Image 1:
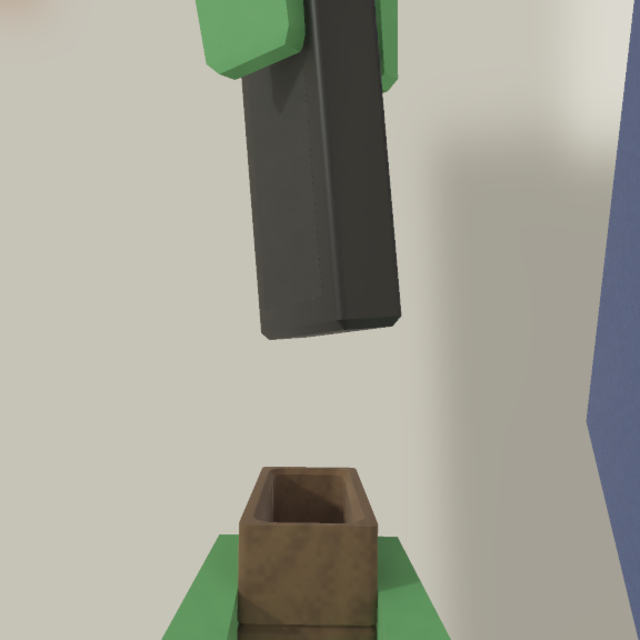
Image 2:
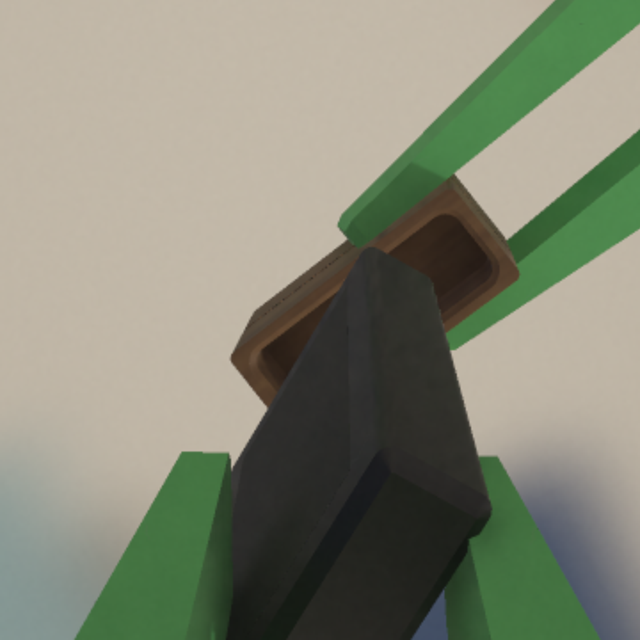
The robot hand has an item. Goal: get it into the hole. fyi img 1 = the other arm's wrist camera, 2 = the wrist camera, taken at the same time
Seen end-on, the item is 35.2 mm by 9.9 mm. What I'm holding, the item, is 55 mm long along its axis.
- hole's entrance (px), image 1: [308, 490]
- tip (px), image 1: [323, 334]
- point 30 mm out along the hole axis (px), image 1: [311, 288]
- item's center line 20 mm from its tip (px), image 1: [312, 207]
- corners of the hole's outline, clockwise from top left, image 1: [275, 468], [343, 469], [357, 521], [259, 520]
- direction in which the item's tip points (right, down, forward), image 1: [0.08, 1.00, -0.04]
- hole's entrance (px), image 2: [372, 317]
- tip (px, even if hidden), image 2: [330, 376]
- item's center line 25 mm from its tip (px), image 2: [328, 473]
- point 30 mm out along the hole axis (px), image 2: [363, 387]
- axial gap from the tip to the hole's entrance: 23.3 mm
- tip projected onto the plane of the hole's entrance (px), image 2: [342, 323]
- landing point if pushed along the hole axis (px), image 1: [321, 485]
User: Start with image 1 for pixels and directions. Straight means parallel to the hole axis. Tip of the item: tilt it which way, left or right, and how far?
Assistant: 5° to the left
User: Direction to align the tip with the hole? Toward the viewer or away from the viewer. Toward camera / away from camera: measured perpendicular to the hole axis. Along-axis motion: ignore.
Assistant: toward
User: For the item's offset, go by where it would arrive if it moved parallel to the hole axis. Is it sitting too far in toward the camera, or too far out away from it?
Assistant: Too far out away from it
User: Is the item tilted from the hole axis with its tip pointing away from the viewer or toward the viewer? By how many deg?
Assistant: 0°
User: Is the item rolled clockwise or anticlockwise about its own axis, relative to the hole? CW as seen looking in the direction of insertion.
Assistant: anticlockwise
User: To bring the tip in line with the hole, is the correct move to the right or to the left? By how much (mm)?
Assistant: 1.9 mm left
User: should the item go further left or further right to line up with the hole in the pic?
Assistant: further left
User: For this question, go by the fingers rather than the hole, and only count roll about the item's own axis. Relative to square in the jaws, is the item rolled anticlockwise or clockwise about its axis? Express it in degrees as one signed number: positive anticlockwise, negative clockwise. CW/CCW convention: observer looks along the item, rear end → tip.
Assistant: -30
